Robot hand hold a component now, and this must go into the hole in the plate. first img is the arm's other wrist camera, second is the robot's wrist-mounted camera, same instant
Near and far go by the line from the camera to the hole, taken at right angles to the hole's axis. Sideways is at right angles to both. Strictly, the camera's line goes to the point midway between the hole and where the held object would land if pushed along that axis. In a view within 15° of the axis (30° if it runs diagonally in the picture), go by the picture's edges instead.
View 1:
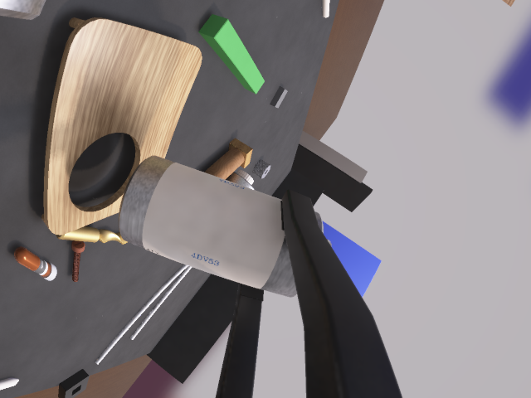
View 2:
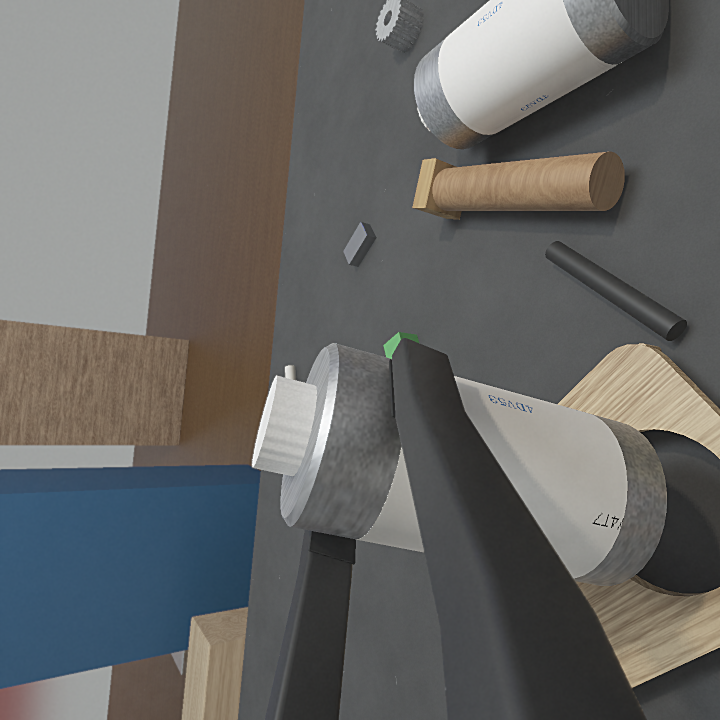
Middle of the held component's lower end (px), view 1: [138, 197]
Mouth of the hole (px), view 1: [106, 174]
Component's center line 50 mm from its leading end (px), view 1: [213, 225]
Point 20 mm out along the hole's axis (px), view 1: [124, 190]
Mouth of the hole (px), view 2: [657, 509]
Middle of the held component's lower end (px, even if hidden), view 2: [605, 500]
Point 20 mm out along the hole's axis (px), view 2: [627, 513]
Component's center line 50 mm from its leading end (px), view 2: [476, 470]
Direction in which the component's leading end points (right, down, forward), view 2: [0.94, 0.26, 0.22]
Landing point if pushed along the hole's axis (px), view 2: [649, 496]
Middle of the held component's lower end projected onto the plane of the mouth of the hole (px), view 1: [112, 173]

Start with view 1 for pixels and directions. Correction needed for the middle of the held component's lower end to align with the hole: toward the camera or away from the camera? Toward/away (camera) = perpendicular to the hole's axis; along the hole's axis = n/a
Toward

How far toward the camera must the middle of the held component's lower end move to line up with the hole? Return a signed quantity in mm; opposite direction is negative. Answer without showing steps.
+4.3

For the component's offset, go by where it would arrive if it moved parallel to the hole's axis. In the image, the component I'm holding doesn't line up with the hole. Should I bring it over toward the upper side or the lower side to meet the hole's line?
lower

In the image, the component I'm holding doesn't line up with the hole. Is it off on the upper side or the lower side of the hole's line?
upper

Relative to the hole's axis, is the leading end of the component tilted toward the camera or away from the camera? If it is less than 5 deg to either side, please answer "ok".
Toward

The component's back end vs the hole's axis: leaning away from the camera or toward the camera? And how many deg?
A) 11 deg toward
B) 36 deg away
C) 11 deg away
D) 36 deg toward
C

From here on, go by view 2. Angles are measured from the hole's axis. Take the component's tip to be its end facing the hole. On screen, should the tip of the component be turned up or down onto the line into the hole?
up

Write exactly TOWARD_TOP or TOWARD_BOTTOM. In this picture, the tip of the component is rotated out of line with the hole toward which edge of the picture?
TOWARD_BOTTOM

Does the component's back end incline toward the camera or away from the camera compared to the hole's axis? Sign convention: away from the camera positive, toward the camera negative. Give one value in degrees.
+15
